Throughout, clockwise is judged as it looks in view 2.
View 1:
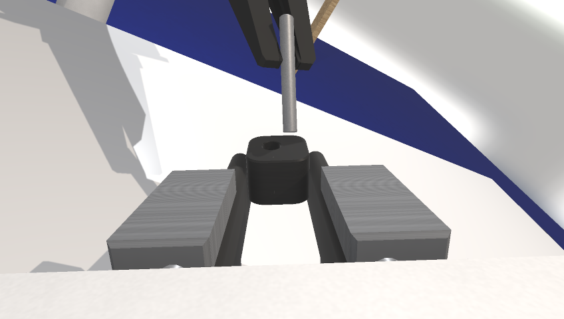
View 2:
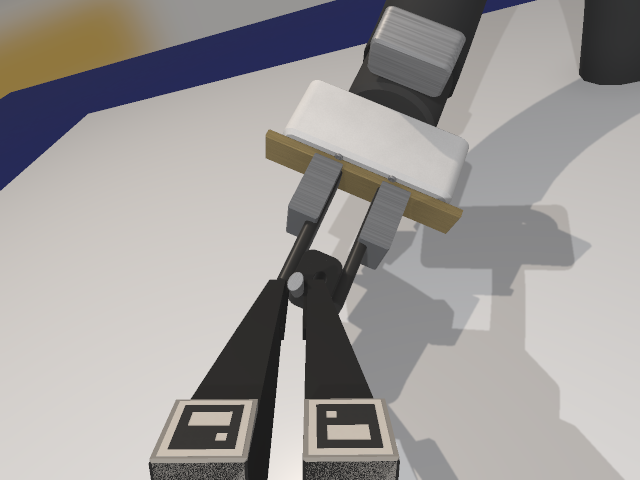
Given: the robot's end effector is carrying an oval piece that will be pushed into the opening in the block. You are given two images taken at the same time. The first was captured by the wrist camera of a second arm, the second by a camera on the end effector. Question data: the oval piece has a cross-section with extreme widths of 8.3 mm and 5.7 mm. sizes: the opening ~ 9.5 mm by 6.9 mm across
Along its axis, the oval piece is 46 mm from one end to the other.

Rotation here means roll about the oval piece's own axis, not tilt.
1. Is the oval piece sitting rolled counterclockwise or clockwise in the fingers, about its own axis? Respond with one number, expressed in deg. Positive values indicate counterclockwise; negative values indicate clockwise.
-31.2
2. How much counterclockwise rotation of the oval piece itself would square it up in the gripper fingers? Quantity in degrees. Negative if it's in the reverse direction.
31.2
